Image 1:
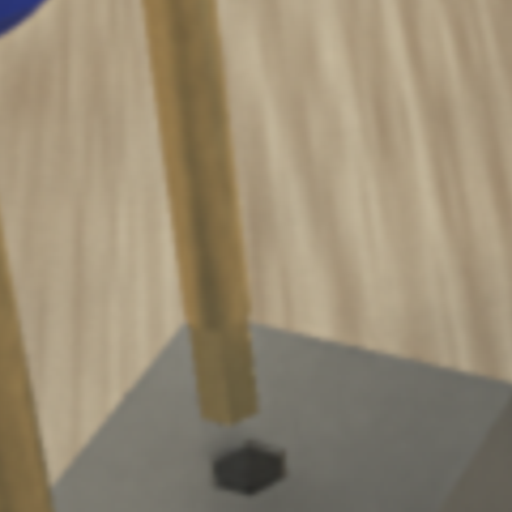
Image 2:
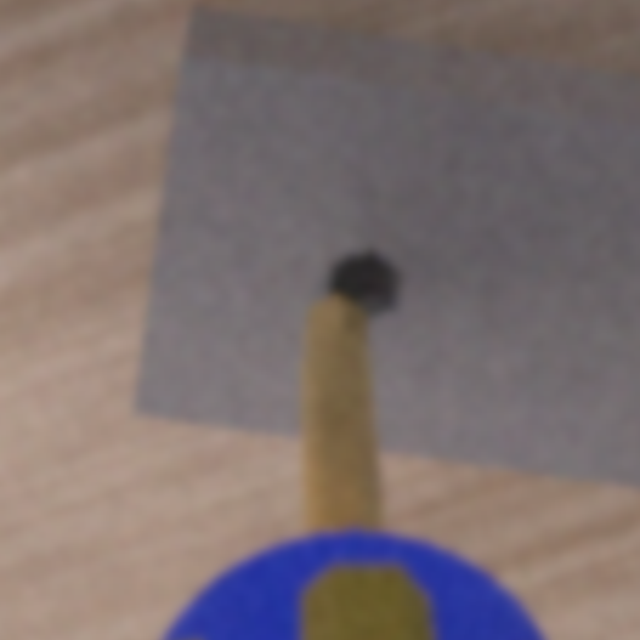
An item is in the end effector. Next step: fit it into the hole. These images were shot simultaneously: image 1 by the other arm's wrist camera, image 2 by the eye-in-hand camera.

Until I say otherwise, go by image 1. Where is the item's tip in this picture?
(229, 408)
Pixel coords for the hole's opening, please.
(247, 466)
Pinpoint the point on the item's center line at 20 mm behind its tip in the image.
(204, 204)
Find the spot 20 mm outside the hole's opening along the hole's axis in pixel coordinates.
(223, 267)
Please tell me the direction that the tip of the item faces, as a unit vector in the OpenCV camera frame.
[0.08, 0.79, 0.61]
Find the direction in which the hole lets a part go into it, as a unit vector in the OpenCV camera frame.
[0.08, 0.79, 0.61]
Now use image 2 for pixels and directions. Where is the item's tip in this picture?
(334, 324)
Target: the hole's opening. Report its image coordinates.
(364, 287)
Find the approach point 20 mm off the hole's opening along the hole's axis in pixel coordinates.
(370, 365)
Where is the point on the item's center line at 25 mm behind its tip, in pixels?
(339, 430)
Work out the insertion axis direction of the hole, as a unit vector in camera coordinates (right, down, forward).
[-0.01, -0.39, 0.92]
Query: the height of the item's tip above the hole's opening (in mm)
3.9
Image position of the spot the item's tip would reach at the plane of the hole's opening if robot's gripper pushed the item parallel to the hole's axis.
(334, 310)
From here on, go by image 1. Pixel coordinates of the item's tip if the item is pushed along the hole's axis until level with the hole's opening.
(234, 444)
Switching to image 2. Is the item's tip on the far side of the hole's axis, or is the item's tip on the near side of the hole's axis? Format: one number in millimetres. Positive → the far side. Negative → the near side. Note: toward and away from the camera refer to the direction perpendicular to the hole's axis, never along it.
1.7
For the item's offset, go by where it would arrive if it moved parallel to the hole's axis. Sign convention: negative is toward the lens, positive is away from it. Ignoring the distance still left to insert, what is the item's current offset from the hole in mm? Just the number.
1.7
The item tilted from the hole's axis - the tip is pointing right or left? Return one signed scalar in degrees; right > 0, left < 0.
0
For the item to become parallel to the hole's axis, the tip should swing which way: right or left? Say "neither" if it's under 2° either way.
neither
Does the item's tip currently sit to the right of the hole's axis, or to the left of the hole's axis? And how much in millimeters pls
2.6 mm left
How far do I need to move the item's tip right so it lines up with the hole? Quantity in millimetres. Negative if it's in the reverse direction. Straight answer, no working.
2.6
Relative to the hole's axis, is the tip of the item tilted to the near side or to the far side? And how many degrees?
0°
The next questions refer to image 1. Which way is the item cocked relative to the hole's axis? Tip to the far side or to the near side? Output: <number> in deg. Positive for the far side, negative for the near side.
0
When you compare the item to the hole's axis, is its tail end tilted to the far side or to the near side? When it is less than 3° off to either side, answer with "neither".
neither
